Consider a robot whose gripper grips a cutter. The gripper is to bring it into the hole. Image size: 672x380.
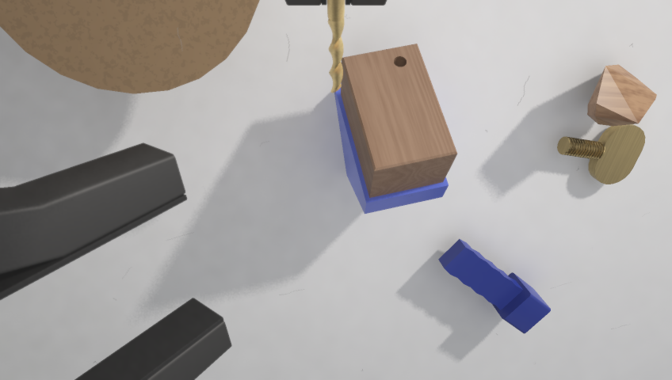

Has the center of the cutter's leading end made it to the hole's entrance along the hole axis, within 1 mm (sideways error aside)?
no
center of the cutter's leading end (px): (335, 88)
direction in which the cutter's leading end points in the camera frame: [0.00, 0.39, 0.92]
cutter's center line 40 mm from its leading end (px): (335, 8)
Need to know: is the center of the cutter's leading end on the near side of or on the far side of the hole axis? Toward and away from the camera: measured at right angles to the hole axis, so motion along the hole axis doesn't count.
near side
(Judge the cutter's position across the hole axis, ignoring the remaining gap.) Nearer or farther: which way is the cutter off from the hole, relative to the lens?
Nearer
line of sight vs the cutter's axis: 34.7°
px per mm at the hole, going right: 2.5
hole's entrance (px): (400, 61)
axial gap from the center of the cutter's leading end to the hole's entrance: 11.0 mm
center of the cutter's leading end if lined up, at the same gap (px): (403, 43)
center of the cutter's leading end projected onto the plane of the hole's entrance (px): (335, 104)
